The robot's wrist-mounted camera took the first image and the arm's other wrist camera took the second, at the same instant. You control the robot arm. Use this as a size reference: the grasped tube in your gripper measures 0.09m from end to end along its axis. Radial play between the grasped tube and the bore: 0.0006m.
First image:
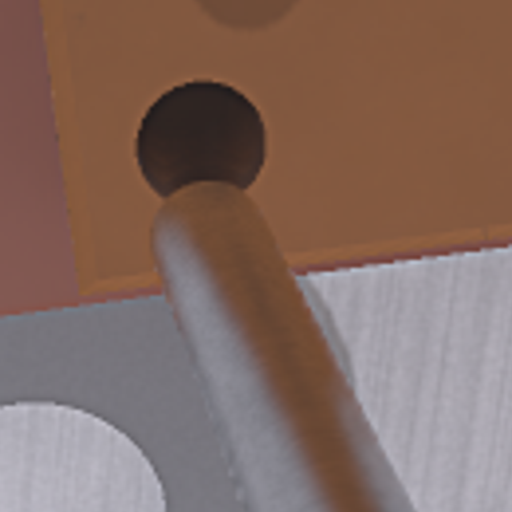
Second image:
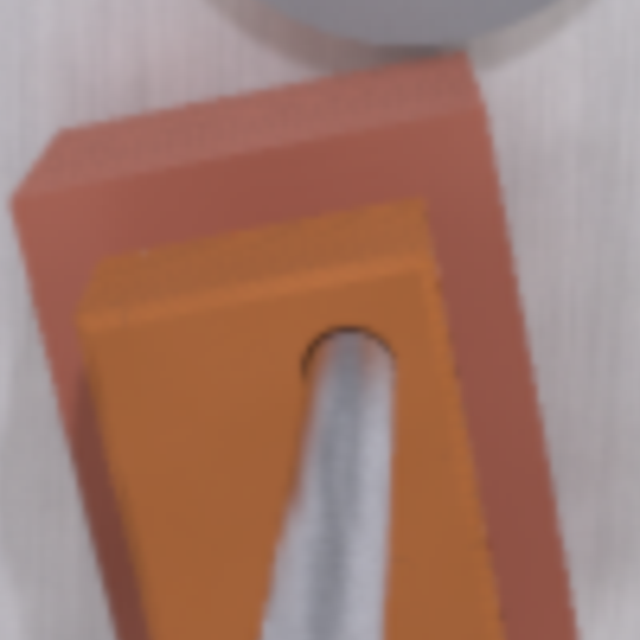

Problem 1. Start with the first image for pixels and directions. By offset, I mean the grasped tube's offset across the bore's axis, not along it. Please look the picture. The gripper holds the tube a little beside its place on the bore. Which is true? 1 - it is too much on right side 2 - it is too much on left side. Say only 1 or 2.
2
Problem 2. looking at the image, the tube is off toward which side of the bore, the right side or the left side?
the left side
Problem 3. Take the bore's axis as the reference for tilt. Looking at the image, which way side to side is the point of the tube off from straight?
Left
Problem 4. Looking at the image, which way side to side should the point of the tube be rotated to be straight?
Right
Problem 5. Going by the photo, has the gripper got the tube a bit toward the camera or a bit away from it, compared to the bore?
A bit away from the camera, 3.0 mm.
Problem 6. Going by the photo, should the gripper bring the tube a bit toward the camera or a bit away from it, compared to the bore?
A bit toward the camera, 3.0 mm.
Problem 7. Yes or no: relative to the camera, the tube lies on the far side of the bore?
Yes
